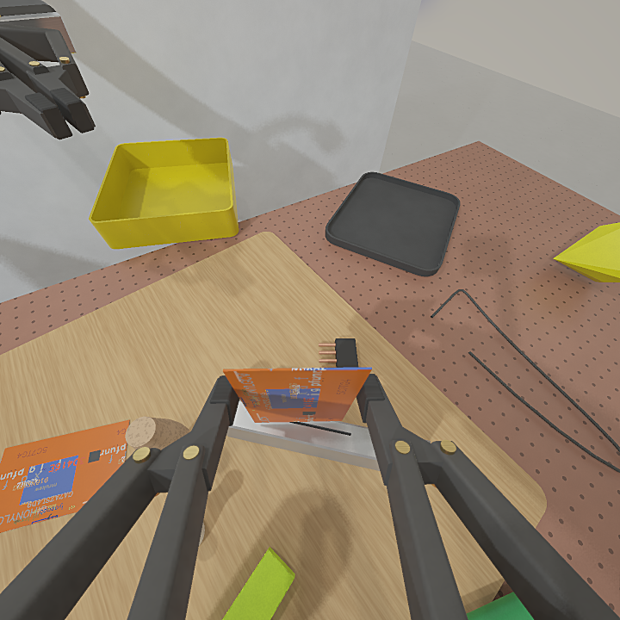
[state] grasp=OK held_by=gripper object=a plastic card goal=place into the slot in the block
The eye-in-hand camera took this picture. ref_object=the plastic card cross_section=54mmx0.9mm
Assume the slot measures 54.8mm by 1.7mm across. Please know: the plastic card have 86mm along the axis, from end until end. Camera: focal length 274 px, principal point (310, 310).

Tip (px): (298, 421)
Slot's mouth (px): (308, 425)
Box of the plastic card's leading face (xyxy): [257, 419, 339, 422]
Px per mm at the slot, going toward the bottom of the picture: 1.7
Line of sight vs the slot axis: 11°
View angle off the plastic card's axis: 12°
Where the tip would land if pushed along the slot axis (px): (298, 423)
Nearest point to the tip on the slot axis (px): (308, 423)

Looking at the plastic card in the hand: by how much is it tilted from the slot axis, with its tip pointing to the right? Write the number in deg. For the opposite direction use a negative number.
0

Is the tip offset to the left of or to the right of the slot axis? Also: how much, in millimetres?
Left, 6 mm

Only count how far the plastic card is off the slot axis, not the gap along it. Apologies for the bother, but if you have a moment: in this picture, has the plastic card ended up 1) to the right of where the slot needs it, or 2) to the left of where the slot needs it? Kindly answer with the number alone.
2

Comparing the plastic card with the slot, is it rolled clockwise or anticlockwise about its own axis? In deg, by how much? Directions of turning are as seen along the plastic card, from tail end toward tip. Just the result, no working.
Anticlockwise, 13°

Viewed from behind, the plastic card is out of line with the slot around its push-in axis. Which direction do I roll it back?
Clockwise
